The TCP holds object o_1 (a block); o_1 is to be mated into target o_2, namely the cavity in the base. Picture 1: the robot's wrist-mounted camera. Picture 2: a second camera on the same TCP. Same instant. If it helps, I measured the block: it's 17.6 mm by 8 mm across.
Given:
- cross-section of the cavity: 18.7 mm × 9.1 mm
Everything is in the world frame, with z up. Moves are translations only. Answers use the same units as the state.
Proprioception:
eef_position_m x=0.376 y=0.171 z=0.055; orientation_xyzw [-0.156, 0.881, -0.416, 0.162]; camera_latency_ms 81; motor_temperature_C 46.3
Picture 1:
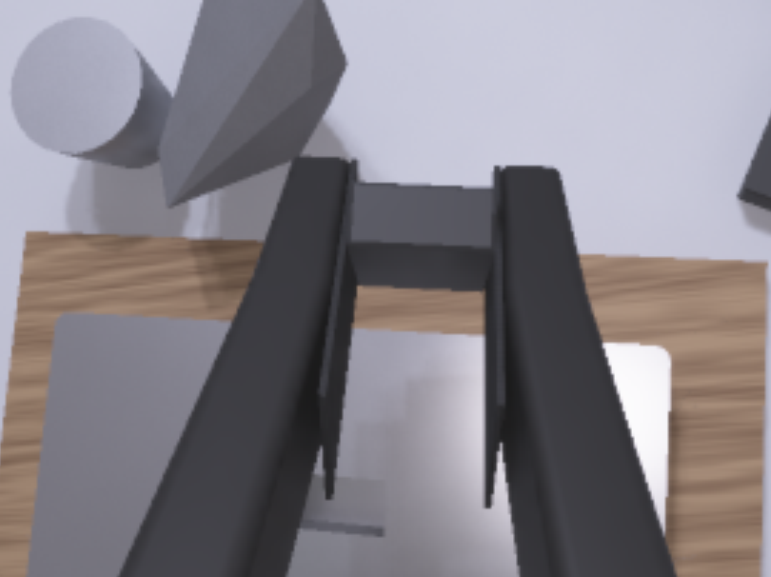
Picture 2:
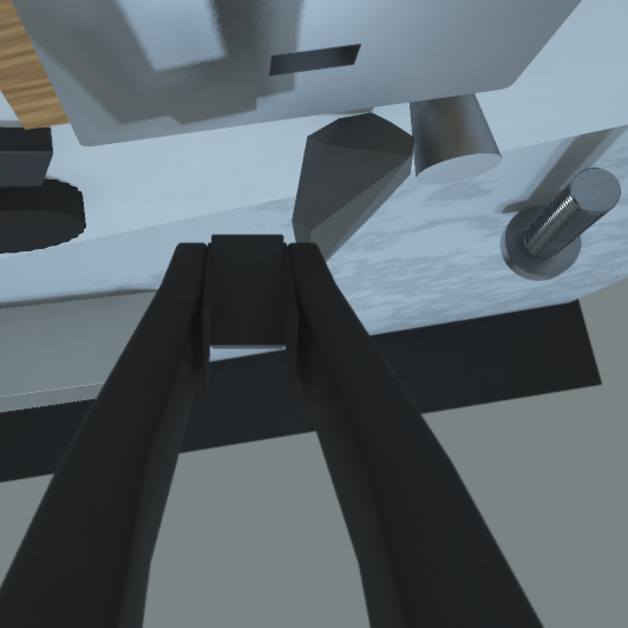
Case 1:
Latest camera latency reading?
81 ms

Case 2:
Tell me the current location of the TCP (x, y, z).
x=0.376 y=0.171 z=0.055

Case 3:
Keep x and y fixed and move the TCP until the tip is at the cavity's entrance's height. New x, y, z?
x=0.376 y=0.171 z=0.029

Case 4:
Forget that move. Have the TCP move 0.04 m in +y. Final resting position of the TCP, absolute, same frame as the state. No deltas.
x=0.376 y=0.211 z=0.055
